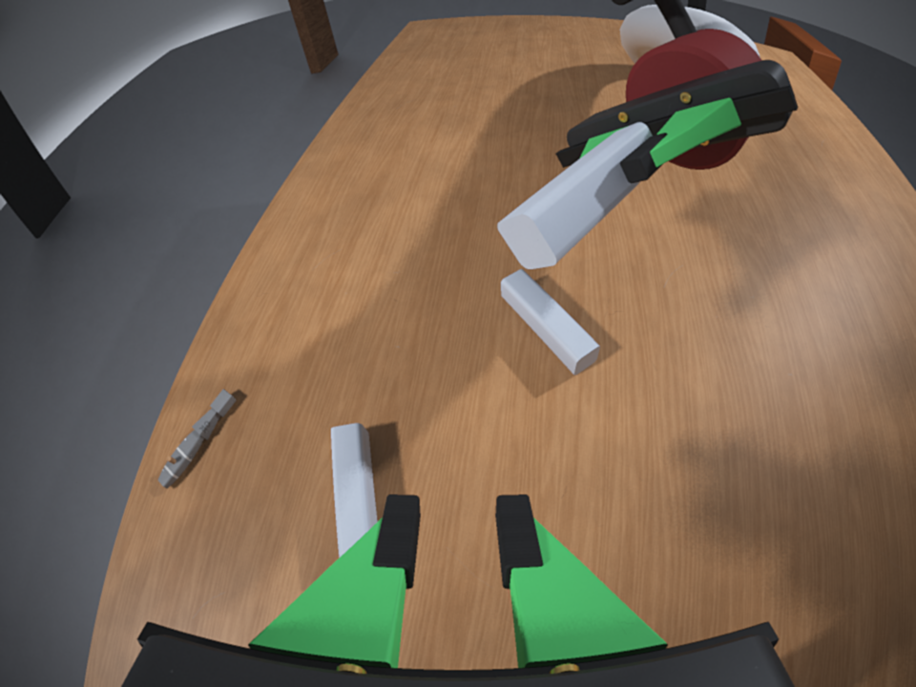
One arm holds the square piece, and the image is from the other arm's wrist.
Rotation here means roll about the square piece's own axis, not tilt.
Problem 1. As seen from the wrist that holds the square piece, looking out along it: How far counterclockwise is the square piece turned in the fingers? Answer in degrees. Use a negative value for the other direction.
-5
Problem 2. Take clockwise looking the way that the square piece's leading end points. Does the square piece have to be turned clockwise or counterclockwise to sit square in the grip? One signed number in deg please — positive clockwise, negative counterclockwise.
-5
